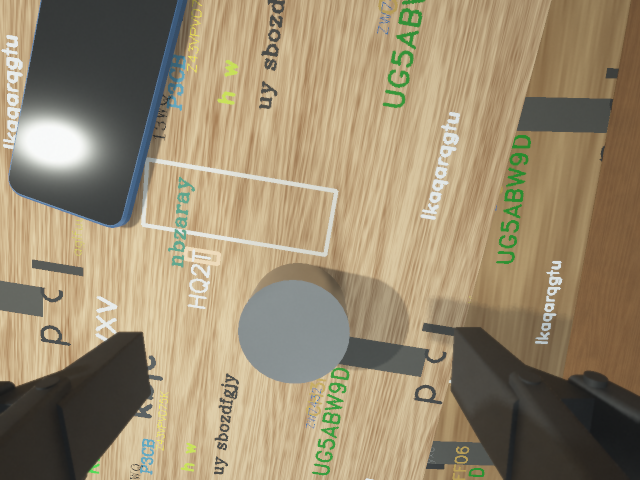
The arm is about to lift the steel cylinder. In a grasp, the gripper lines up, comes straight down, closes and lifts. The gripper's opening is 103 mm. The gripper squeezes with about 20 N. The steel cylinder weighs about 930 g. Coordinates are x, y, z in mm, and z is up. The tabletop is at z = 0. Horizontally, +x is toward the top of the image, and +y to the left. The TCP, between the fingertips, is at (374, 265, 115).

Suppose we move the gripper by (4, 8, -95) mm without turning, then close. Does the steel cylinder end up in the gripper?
No.

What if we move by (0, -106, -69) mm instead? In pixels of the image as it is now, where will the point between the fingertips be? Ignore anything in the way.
(507, 292)

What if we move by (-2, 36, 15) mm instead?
(175, 395)

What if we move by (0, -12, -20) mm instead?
(333, 333)

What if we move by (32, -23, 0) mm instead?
(368, 271)

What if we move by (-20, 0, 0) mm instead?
(299, 415)

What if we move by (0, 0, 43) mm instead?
(283, 470)

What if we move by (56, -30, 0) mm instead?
(395, 195)

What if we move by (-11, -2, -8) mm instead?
(304, 377)
